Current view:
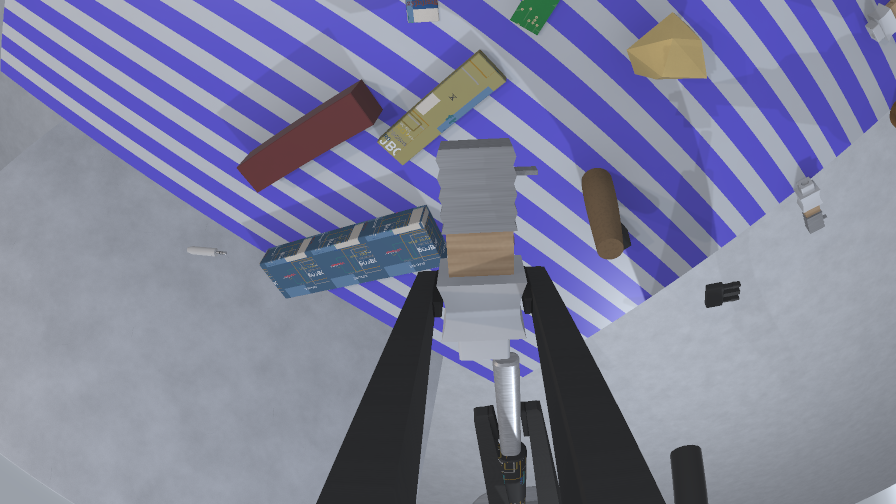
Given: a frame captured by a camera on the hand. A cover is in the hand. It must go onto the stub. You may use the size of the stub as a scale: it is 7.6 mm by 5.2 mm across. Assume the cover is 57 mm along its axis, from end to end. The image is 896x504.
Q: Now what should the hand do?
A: Swing the cover's tail end 3° left and 16° to the near side, pivoting on its leading end. Shift the cover 5.7 mm right and 2.6 mm to the near side. Then push it straight on.
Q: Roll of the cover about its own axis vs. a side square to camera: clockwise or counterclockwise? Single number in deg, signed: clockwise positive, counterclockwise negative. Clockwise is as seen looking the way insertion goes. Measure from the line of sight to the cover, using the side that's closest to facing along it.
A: 0
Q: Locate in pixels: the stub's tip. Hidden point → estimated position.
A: [505, 358]
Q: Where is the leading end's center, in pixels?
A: [484, 348]
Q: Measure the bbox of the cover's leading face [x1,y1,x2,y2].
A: [459, 336, 509, 361]
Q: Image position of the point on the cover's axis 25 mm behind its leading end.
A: [481, 268]
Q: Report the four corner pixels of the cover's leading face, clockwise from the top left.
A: [460, 338], [507, 336], [509, 359], [459, 361]
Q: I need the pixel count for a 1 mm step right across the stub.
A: 3.6
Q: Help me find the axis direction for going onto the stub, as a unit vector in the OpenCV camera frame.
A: [0.13, 0.76, 0.64]
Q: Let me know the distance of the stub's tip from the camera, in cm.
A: 13.4 cm
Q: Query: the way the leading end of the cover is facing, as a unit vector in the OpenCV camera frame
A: [0.07, 0.91, 0.40]
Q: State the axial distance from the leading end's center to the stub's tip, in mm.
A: 1.9 mm
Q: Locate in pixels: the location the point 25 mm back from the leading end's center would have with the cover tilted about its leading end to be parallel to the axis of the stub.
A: [476, 284]
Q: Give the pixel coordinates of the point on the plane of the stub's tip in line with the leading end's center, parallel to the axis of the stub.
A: [484, 352]
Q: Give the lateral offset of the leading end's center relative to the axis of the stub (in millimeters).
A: 6.3 mm
